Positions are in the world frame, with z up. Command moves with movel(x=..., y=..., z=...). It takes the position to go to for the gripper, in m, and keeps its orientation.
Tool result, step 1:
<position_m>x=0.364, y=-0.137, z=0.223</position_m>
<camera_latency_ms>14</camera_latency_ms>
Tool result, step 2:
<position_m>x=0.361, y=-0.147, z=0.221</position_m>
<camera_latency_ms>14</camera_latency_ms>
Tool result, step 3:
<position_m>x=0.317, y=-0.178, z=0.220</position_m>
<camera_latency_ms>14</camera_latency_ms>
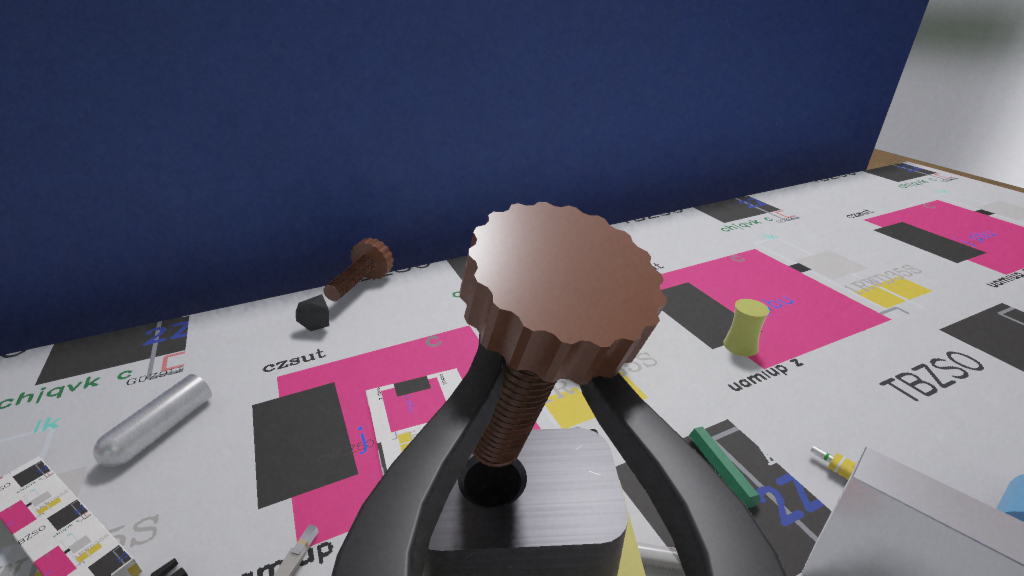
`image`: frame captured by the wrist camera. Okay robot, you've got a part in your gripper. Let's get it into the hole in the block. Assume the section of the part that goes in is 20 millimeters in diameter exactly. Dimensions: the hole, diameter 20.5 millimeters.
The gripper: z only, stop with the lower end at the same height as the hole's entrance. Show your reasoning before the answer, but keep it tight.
Now at x=0.317, y=-0.178, z=0.220
Move by x=0.000, y=0.000, z=-0.012
x: 0.317 + 0.000 = 0.317
y: -0.178 + 0.000 = -0.178
z: 0.220 - 0.012 = 0.208
Final answer: movel(x=0.317, y=-0.178, z=0.208)
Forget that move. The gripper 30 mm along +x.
movel(x=0.347, y=-0.178, z=0.220)
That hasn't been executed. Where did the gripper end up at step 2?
x=0.361, y=-0.147, z=0.221
